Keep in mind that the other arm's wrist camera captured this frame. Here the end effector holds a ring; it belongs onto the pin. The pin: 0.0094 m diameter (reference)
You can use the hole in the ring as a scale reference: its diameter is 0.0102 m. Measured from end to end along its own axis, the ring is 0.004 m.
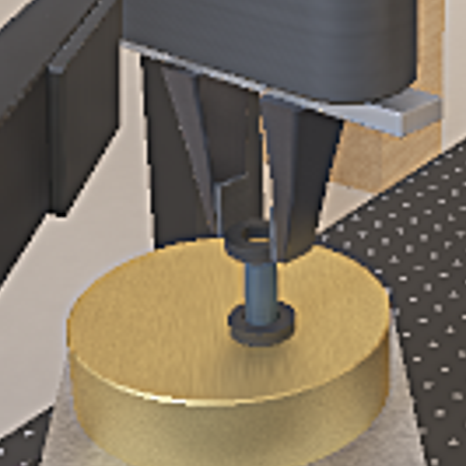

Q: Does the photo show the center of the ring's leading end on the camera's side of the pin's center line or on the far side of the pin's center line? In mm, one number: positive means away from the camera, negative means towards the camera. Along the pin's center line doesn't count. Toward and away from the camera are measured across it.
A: 0.0

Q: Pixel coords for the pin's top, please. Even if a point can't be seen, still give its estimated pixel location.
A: (260, 259)

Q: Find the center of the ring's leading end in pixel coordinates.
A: (259, 248)

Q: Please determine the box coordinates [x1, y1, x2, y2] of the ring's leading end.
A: [225, 232, 293, 264]

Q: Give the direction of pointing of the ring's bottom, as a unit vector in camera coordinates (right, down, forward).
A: [-0.01, 0.93, 0.37]

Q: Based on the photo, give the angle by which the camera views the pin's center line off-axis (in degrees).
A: 61.9 degrees

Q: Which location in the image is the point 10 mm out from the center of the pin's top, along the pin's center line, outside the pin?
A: (258, 227)

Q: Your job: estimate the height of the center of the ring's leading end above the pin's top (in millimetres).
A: 3.6 mm

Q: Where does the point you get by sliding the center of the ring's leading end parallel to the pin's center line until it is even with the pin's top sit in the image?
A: (260, 259)

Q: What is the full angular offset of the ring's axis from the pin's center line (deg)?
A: 0.2 degrees
